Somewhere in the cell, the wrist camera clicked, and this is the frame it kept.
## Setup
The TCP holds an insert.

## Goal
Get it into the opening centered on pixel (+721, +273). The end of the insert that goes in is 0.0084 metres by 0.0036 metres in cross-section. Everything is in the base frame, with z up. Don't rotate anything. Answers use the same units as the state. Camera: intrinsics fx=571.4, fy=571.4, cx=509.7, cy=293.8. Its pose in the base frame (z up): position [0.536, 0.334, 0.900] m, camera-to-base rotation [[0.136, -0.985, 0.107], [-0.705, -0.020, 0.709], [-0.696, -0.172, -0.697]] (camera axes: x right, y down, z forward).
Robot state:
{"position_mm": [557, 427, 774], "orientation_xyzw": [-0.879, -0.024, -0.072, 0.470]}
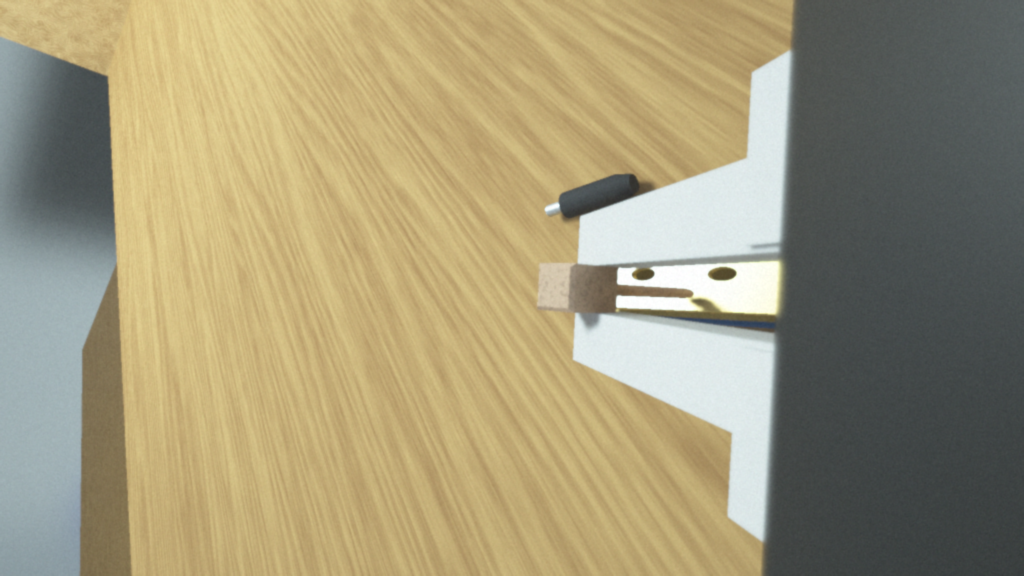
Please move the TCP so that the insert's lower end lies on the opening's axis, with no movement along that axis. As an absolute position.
[564, 417, 774]
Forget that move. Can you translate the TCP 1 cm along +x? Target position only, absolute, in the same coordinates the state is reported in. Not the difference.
[567, 427, 774]
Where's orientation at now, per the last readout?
[-0.879, -0.024, -0.072, 0.470]
